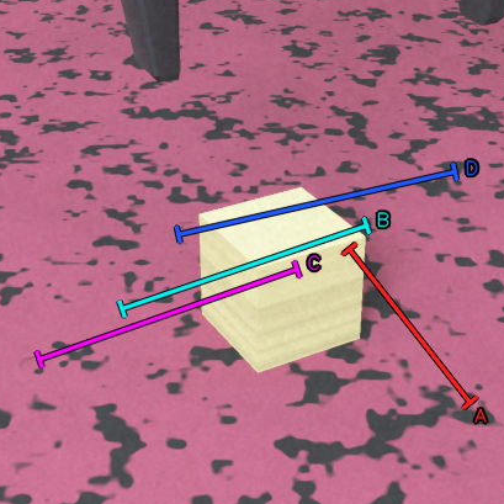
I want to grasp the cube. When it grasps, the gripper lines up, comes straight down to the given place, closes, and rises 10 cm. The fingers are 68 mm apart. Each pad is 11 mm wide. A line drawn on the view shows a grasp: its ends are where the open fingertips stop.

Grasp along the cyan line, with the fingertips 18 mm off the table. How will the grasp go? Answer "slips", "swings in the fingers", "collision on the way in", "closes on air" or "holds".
holds
